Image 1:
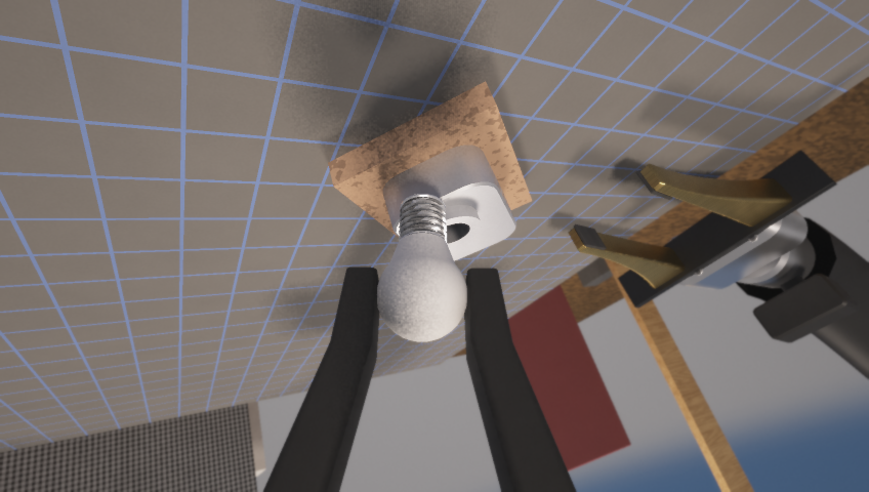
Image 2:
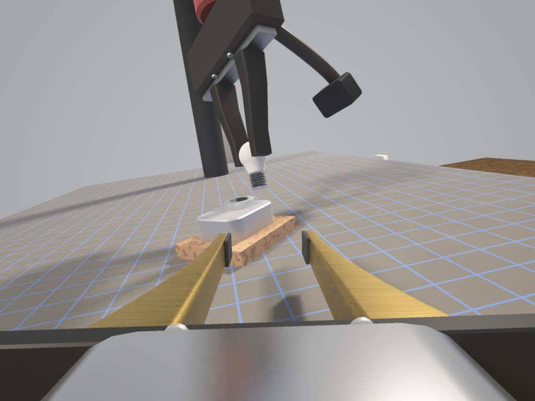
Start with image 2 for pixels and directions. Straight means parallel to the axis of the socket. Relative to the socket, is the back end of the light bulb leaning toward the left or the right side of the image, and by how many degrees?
Toward the left side, 3 degrees
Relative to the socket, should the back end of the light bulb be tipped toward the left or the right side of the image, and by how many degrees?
Toward the right side, 3 degrees
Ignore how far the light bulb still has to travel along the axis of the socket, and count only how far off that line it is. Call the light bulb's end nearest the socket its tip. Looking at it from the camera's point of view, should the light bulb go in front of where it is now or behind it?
front
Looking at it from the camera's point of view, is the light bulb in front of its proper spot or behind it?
behind
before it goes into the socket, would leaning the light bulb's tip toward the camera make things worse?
yes
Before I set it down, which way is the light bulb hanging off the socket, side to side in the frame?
Right
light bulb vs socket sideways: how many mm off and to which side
18 mm, right
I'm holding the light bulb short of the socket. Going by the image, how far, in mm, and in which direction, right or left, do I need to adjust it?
18 mm, left
